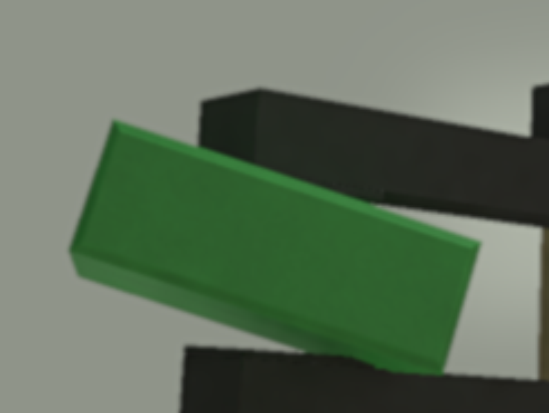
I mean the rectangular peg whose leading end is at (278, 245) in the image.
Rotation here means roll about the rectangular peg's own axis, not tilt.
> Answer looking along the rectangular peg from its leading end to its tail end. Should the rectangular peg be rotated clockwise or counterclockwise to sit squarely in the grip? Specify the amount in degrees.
14° counterclockwise
